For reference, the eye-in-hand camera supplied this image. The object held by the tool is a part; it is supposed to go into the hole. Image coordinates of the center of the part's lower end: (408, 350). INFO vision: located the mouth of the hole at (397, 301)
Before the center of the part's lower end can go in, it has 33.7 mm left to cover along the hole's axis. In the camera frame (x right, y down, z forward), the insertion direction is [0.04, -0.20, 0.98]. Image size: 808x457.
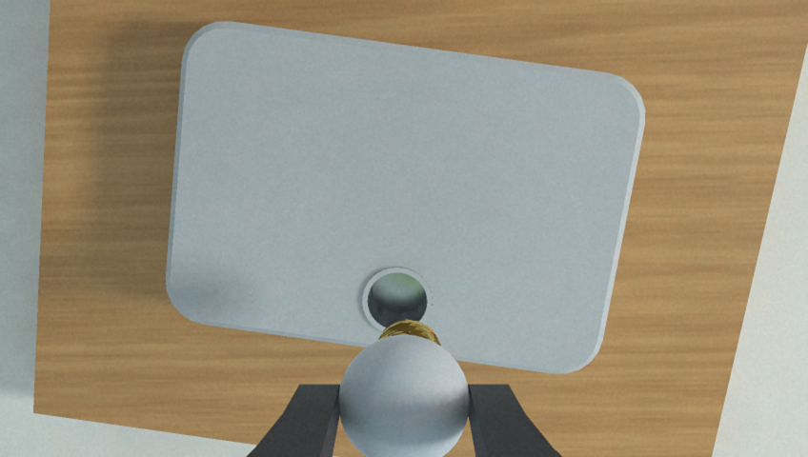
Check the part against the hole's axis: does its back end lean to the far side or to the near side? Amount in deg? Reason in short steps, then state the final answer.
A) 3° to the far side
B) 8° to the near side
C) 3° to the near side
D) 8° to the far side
Leading end at (408, 350)
30 mm back along its center line: (403, 403)
If it were straight, that would be at (402, 411)
The difference has a component of 7.9 px to the near side
At about 5.4 px/mm, that's 7.9 / 5.4 = 1.5 mm
Its back end leans asin(1.5 / 30) = 3° that way, so its leading end points to the far side
Answer: C
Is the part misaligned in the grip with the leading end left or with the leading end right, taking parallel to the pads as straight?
right
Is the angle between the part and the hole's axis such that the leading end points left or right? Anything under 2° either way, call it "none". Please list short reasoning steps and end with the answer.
Leading end at (408, 350)
30 mm back along its center line: (403, 403)
If it were straight, that would be at (402, 411)
The difference has a component of 0.2 px left
At about 5.79 px/mm, that's 0.2 / 5.79 = 0.0 mm
Its back end leans asin(0.0 / 30) = 0° that way
Answer: none
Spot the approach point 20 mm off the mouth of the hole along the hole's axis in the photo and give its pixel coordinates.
(393, 327)
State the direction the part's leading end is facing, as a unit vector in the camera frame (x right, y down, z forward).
[0.03, -0.15, 0.99]
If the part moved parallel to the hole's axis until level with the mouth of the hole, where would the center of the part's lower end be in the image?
(413, 303)
